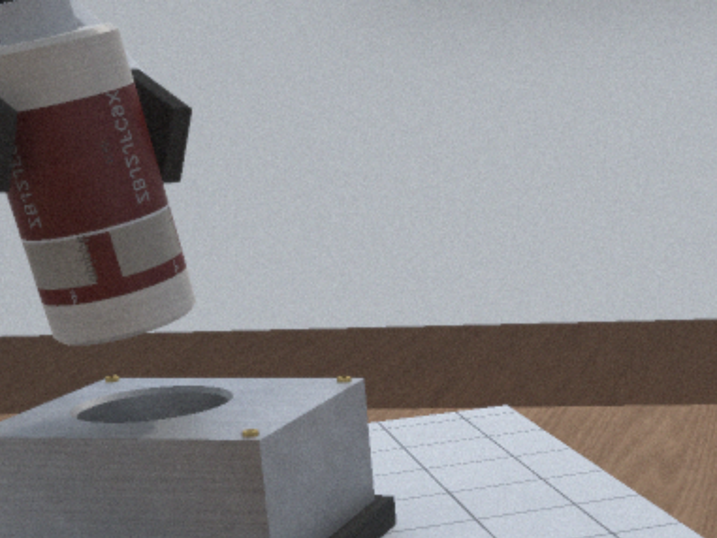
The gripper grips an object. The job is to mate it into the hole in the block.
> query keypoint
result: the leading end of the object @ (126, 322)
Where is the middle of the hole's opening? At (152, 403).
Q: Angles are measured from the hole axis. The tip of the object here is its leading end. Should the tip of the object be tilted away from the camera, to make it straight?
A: No
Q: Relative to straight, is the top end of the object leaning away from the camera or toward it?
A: It leans 4 degrees toward the camera.
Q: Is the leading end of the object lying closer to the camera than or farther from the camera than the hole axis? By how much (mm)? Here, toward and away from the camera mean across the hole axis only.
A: Unclear from this view: somewhere between 14 mm closer and 1 mm closer. I'd look again from closer, or from another side.
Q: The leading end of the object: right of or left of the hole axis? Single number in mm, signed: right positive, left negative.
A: -5
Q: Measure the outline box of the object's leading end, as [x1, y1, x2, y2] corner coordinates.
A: [61, 301, 191, 345]
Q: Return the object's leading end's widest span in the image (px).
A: 135
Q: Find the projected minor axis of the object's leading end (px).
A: 28
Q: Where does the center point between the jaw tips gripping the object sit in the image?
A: (93, 149)
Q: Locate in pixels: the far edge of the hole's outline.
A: (150, 389)
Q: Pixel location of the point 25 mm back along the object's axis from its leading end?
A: (105, 251)
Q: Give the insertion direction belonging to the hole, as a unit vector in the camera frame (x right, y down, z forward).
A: [0.06, 0.96, 0.26]
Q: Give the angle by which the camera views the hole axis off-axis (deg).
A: 78
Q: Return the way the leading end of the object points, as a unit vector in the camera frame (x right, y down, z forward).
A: [0.19, 0.91, 0.36]
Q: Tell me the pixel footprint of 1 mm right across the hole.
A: 3.0
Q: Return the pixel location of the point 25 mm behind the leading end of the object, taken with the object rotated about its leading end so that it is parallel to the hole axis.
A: (117, 249)
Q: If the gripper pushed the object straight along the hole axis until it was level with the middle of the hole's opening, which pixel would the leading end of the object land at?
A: (137, 406)
